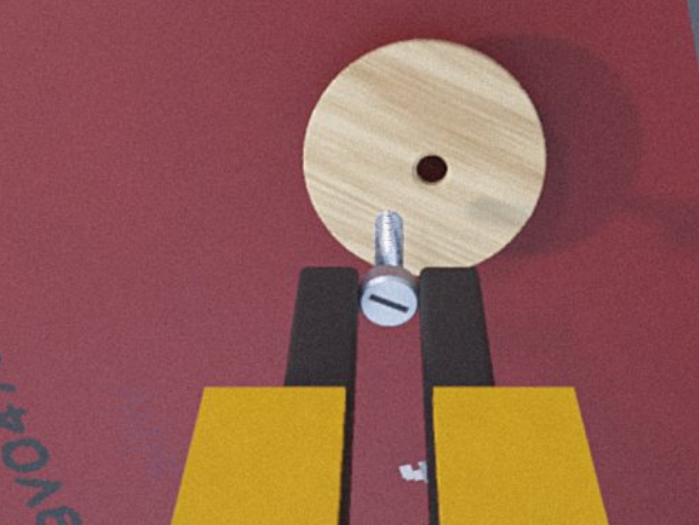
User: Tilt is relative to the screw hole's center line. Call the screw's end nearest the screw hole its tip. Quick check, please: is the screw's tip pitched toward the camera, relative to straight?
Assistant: Yes
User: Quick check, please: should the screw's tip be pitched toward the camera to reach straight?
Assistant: No
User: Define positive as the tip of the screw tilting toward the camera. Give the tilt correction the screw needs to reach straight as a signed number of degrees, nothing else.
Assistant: -11
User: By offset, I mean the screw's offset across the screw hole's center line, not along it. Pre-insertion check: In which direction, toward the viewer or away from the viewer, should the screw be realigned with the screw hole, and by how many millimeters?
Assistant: Toward the viewer, 8 mm
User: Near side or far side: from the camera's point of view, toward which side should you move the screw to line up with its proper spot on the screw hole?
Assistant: Near side
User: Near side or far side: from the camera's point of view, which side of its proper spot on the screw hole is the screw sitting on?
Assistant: Far side
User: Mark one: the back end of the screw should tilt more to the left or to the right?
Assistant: left
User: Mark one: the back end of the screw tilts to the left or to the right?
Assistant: right
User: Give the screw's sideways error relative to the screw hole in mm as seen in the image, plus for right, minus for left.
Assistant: -8 mm
